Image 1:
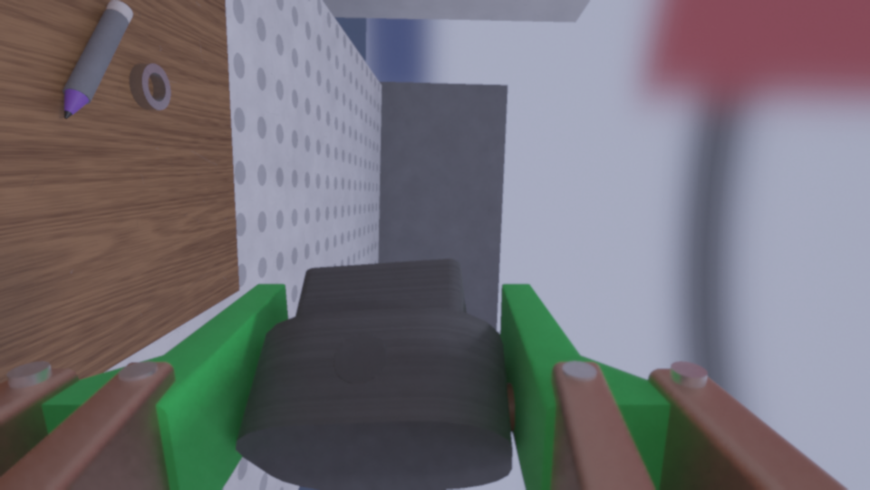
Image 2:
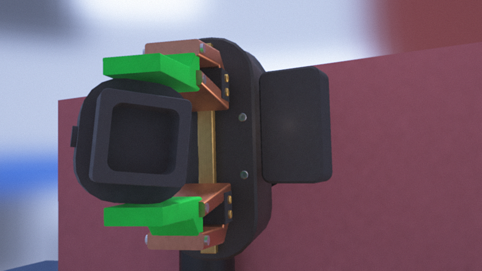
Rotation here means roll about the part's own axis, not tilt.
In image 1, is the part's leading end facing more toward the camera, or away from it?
Away

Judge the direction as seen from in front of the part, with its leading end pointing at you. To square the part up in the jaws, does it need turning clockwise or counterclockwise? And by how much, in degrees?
Counterclockwise, 6 degrees
